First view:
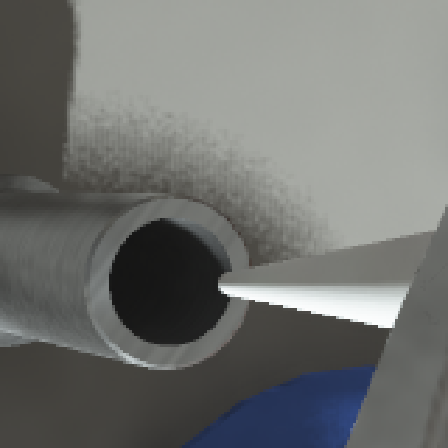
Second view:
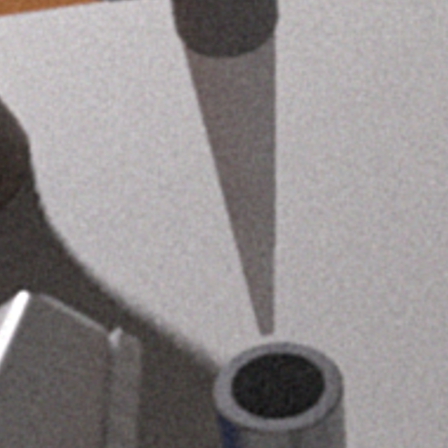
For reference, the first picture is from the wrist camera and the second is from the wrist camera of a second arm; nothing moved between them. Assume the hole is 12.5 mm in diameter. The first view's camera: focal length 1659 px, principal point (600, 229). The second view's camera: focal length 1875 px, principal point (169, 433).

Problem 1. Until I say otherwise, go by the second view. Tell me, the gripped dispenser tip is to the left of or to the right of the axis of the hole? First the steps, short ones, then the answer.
Tip at (266, 330), hole at (278, 385)
Gap along the axis ≈ 11.0 mm
Pushed straight in, it lands at (272, 390)
Its miss has a component of 6.1 px to the left
Scale that way ≈ 7.65 px/mm
Offset = 6.1 / 7.65 = 0.8 mm
Answer: left
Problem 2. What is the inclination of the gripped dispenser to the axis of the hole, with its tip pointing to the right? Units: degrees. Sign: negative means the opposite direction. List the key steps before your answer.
Tip at (266, 330)
30 mm back along its center line: (244, 153)
If it were straight, that would be at (249, 141)
The difference has a component of 6.5 px to the left
At about 8.74 px/mm, that's 6.5 / 8.74 = 0.7 mm
Its back end leans asin(0.7 / 30) = 1° that way, so its tip points to the right
Answer: 1
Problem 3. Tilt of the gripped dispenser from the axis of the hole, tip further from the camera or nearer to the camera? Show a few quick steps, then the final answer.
If it were straight, the gripped dispenser would be seen about 46° from end-on
It's seen about 43° from end-on
Its back end leans 46 - 43 = 3° nearer to the camera, so its tip points further from the camera
Answer: further
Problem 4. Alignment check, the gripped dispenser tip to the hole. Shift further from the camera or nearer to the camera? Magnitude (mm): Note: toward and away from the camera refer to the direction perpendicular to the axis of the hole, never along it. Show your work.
The second view: tip at (266, 330), hole at (278, 385)
The first view: tip at (229, 283), hole at (172, 281)
Let g be the gap along the axis, d the offset away from the second view's camera, and s the offset to the right in the second view
s ≈ -0.8 mm
In the second view it looks 7.1 mm out along the axis: 0.7 g + 0.71 d = 7.1
In the first view it looks -0.5 mm across the axis (down is positive): 0.94 d - 0.35 s = -0.5
Solving: g = 11.0 mm, d = -0.8 mm
Answer: 0.8 mm further
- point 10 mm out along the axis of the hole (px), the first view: (213, 287)
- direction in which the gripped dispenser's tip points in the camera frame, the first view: [-0.63, 0.03, 0.78]
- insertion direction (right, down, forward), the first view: [-0.59, -0.02, 0.81]
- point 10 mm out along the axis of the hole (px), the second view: (273, 330)
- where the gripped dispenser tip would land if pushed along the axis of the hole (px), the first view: (183, 277)
